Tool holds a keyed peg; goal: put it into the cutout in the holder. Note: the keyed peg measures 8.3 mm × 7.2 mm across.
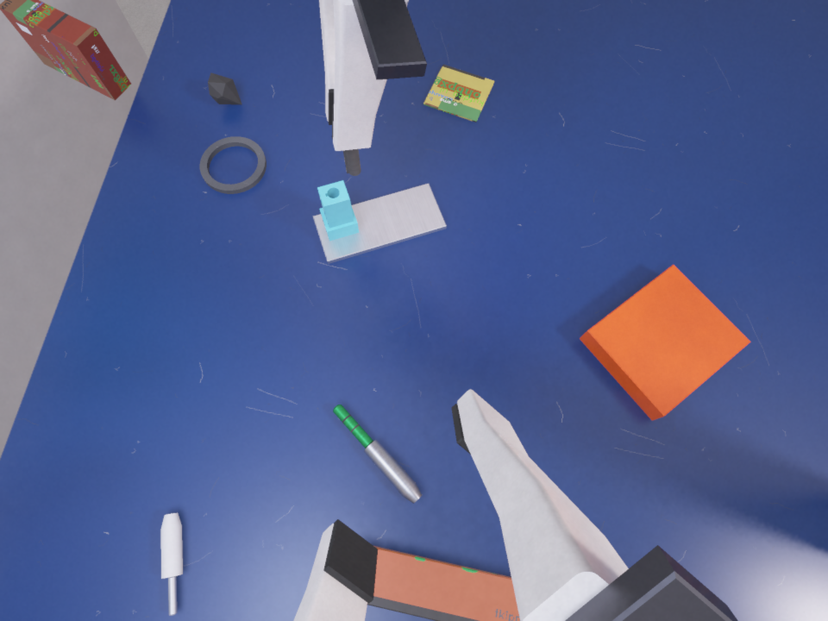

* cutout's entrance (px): (333, 192)
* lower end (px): (354, 170)
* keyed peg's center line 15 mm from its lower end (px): (352, 154)
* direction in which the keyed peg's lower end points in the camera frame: [-0.02, 0.35, 0.93]
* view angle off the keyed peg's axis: 36 deg
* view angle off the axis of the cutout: 34 deg
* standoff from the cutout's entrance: 15.2 mm
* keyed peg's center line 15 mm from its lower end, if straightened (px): (352, 154)
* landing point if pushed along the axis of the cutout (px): (356, 185)
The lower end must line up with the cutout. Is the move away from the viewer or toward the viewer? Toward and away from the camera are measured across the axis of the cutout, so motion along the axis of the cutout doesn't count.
toward
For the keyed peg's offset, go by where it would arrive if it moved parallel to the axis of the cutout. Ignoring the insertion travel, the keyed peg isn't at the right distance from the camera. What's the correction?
Bring it closer to the camera.
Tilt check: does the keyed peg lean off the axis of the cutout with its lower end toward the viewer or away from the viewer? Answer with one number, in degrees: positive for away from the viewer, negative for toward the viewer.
0
